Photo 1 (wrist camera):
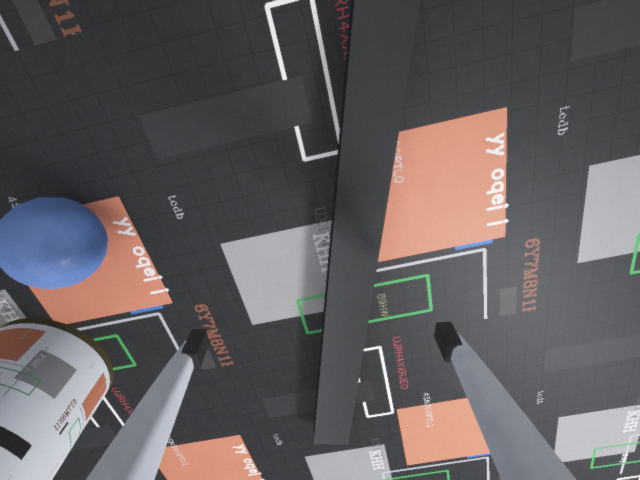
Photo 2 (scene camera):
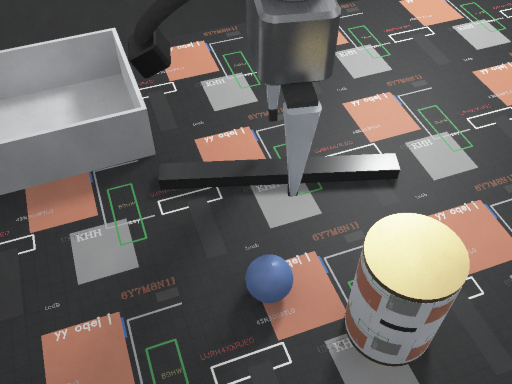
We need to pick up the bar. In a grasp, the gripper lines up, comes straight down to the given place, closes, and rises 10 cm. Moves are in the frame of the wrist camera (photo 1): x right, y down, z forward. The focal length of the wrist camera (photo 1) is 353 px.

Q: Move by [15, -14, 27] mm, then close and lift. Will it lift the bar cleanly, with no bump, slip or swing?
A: No

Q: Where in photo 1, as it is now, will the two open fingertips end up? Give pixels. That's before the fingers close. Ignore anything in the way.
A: [254, 294] and [445, 289]

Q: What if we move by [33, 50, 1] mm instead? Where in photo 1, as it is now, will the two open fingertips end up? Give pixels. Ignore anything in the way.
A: [284, 450] and [509, 443]

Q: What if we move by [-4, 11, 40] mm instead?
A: [223, 337] and [403, 332]

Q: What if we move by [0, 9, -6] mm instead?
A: [203, 361] and [439, 354]

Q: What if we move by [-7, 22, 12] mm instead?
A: [202, 376] and [411, 370]
